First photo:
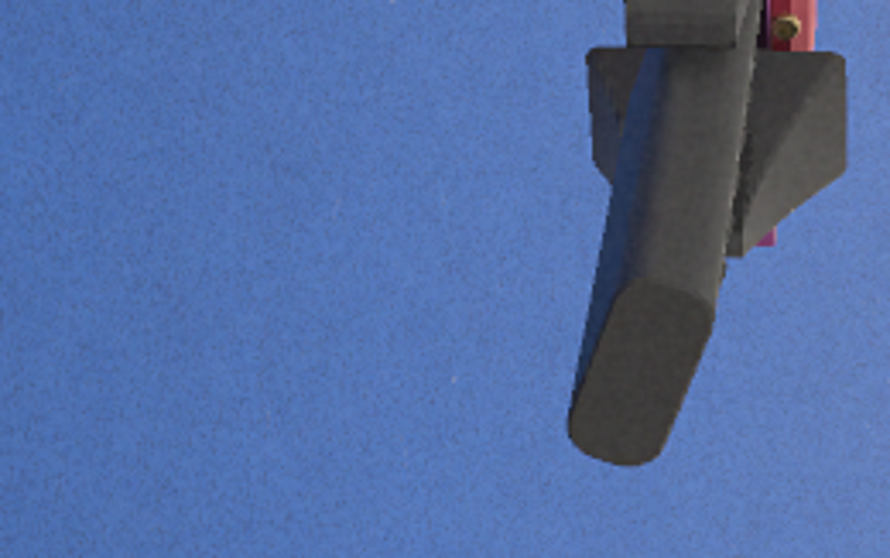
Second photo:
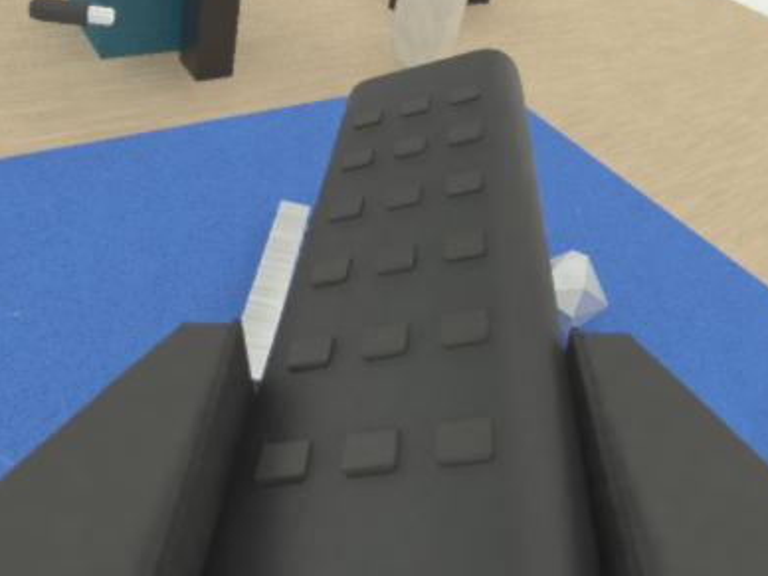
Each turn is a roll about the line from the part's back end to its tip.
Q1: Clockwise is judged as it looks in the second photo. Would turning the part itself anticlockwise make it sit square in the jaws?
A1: No
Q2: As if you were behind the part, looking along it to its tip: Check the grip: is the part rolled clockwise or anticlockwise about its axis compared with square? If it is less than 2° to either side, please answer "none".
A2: Anticlockwise
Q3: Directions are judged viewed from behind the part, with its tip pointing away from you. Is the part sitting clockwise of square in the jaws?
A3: No
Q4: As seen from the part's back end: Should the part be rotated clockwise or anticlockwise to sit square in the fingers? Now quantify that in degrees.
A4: Clockwise, 19.8°
